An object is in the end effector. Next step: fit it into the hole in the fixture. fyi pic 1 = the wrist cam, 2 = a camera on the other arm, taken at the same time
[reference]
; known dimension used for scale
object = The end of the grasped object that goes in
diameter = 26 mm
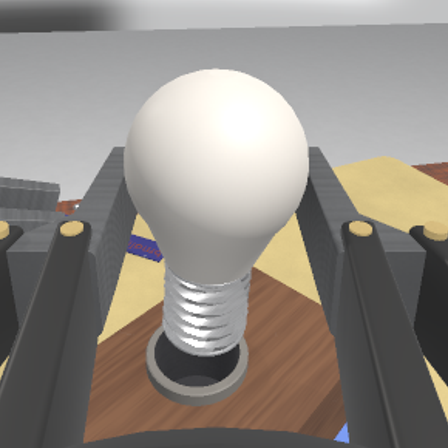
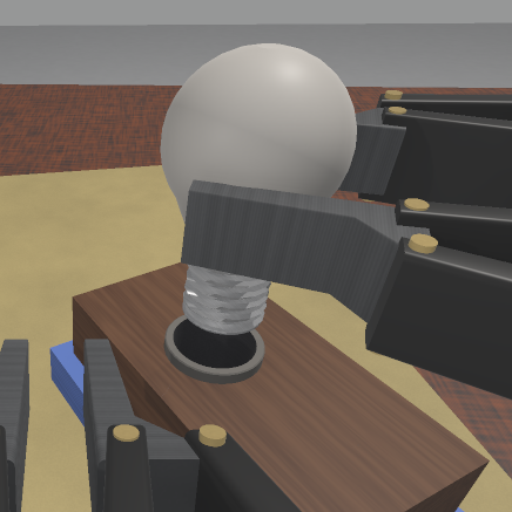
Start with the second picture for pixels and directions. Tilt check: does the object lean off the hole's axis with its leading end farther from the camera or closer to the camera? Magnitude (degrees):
2° closer
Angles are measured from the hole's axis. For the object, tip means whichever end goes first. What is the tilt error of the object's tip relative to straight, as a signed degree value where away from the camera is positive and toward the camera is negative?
-2°
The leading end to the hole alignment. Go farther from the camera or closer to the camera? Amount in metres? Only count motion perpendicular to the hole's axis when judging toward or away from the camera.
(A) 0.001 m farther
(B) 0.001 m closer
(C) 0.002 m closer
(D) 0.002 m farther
C
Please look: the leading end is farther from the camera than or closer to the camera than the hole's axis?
Farther
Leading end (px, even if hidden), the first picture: (203, 324)
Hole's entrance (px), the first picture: (197, 349)
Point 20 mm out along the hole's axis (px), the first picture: (198, 298)
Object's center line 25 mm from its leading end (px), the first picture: (209, 257)
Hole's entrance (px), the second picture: (214, 340)
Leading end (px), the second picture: (221, 312)
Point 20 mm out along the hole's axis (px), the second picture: (223, 291)
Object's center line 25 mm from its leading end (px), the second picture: (234, 244)
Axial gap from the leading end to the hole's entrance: 0.010 m
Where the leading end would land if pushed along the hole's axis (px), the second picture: (216, 336)
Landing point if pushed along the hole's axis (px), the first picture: (203, 351)
